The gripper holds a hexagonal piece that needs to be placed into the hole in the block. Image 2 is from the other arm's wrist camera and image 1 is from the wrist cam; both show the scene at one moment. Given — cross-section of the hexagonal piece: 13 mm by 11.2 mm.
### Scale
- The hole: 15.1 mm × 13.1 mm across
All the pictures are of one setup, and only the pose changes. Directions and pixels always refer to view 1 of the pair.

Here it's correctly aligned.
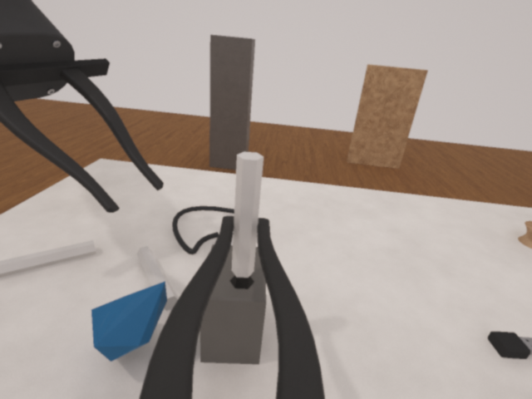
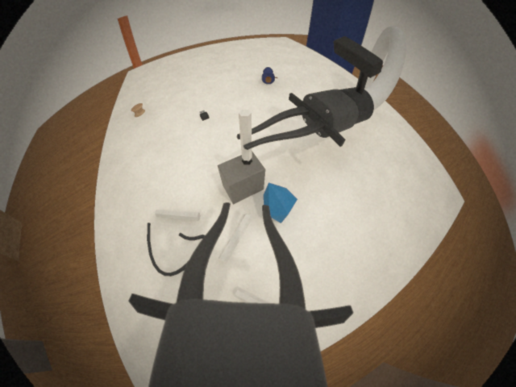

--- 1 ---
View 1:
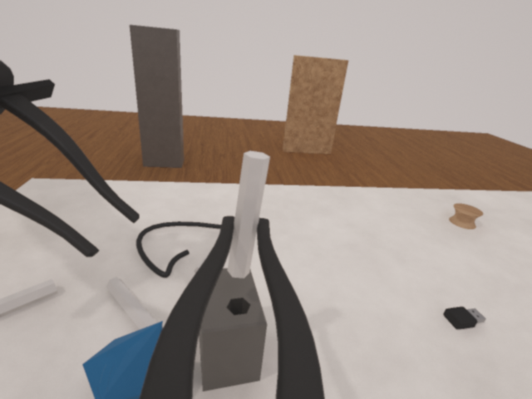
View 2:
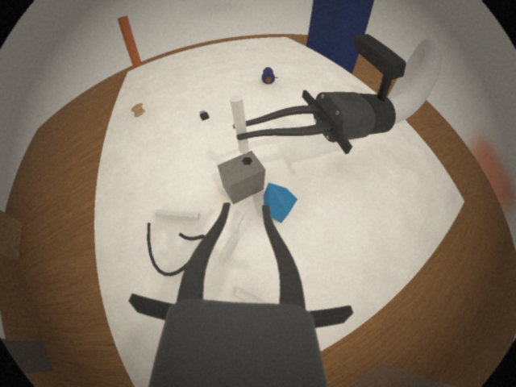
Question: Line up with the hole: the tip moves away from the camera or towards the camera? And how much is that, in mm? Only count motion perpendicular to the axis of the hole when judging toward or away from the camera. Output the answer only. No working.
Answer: towards, 3 mm
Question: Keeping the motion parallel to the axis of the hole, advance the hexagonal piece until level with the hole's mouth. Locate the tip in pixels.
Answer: (236,301)
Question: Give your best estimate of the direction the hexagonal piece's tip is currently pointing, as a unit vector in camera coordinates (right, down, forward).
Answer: [-0.16, 0.90, 0.40]

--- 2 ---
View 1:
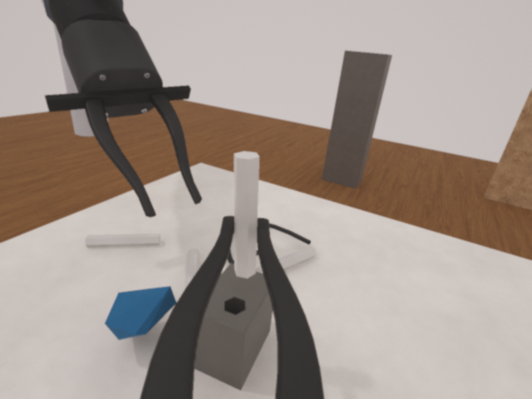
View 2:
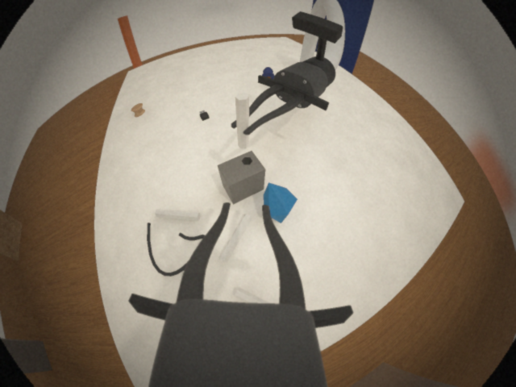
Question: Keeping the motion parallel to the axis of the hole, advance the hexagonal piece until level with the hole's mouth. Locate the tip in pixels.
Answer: (242,305)
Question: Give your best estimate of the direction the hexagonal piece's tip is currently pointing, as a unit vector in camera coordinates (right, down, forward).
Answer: [-0.04, 0.90, 0.43]
